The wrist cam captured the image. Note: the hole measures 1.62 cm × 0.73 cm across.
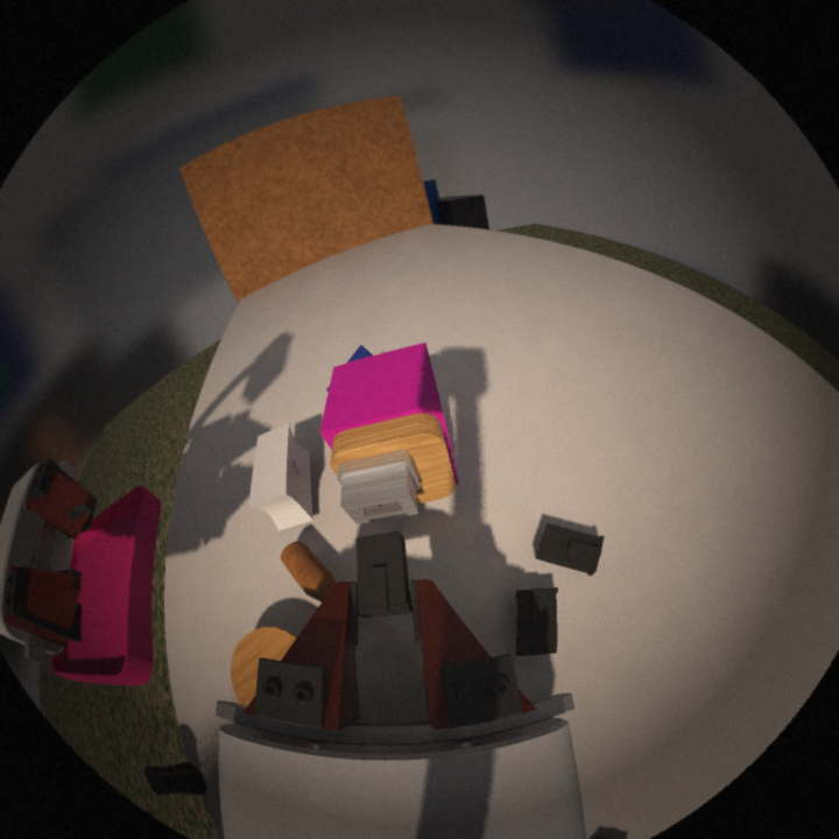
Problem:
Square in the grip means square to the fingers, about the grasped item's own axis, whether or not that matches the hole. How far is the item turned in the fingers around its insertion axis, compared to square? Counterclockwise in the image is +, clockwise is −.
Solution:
14°
